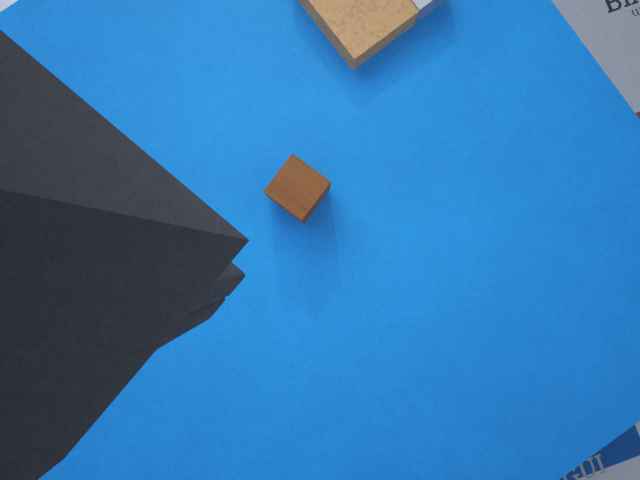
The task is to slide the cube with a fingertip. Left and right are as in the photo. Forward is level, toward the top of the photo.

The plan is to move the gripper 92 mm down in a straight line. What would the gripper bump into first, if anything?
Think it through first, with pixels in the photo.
Path of the gripper's tip: [211, 283] to [271, 267]
Height above the table: 126 mm to 35 mm
Nothing is in the way.
Answer: Nothing
